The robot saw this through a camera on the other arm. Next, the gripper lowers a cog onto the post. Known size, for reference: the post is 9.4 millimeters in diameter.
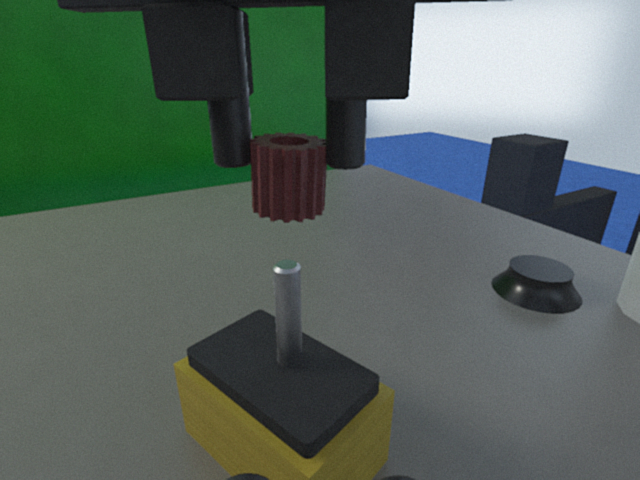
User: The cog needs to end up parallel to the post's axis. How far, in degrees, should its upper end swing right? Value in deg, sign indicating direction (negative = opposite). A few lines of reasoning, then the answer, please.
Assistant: Lower end at (288, 208)
20 mm back along its center line: (289, 148)
If it were straight, that would be at (286, 148)
The difference has a component of 2.5 px right
At about 3.21 px/mm, that's 2.5 / 3.21 = 0.8 mm
Its upper end leans asin(0.8 / 20) = 2° that way, so its lower end points left
Answer: -2
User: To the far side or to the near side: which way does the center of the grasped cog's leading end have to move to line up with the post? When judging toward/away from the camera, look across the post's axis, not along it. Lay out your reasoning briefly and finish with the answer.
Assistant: Lower end at (288, 208), post at (286, 264)
Gap along the axis ≈ 18.2 mm
Pushed straight on, it lands at (290, 257)
Its miss has a component of 7.1 px to the far side
Scale that way ≈ 1.3 px/mm
Offset = 7.1 / 1.3 = 5.5 mm
Answer: near side
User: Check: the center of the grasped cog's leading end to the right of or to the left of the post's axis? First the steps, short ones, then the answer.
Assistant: Lower end at (288, 208), post at (286, 264)
Gap along the axis ≈ 18.2 mm
Pushed straight on, it lands at (290, 257)
Its miss has a component of 3.6 px right
Scale that way ≈ 2.9 px/mm
Offset = 3.6 / 2.9 = 1.2 mm
Answer: right
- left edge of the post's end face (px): (275, 264)
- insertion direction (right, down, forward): [0.00, 0.91, 0.42]
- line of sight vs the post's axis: 63 deg
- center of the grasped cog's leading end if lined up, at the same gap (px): (284, 214)
